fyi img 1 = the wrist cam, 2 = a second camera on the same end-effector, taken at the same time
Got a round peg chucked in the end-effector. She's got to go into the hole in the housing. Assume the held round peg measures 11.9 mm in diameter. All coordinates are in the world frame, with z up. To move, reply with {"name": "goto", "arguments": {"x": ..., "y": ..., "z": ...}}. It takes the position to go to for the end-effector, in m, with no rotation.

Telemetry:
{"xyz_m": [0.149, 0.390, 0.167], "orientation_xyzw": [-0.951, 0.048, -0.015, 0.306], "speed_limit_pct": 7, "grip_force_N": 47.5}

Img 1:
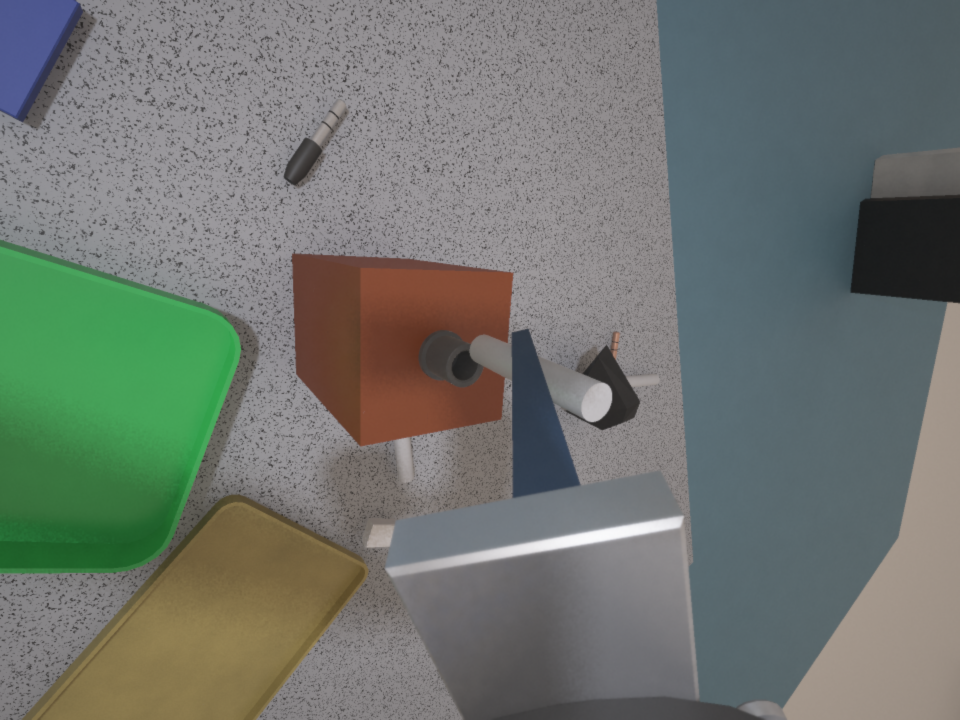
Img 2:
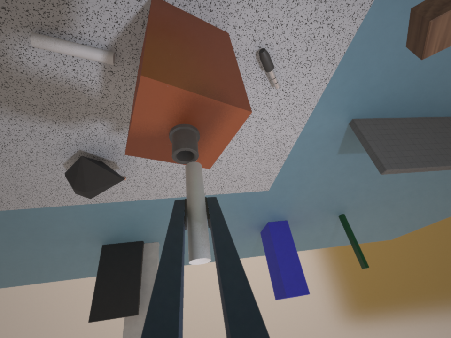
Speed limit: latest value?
7%
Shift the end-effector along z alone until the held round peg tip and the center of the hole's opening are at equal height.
{"name": "goto", "arguments": {"x": 0.149, "y": 0.390, "z": 0.163}}
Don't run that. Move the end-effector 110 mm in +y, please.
{"name": "goto", "arguments": {"x": 0.149, "y": 0.500, "z": 0.167}}
